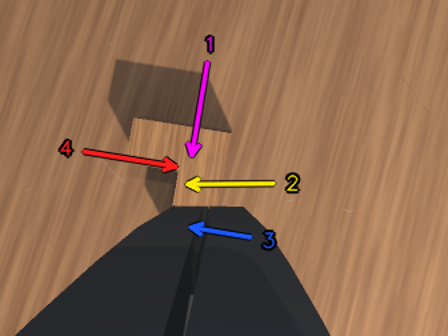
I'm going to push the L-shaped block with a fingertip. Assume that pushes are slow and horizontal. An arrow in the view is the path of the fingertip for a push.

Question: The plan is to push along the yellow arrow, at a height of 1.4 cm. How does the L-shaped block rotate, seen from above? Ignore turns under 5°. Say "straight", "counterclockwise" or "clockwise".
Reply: clockwise
